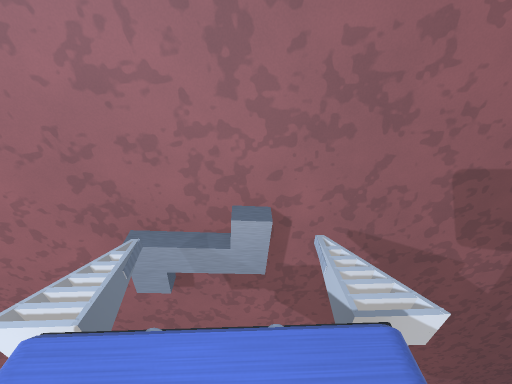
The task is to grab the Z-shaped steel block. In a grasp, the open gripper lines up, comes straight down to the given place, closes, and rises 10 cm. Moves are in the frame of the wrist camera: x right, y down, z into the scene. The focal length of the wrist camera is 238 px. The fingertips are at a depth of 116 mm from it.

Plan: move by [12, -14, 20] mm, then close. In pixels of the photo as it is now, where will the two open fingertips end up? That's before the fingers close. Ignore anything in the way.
[180, 211] and [327, 208]

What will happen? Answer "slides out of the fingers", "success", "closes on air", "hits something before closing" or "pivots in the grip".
success
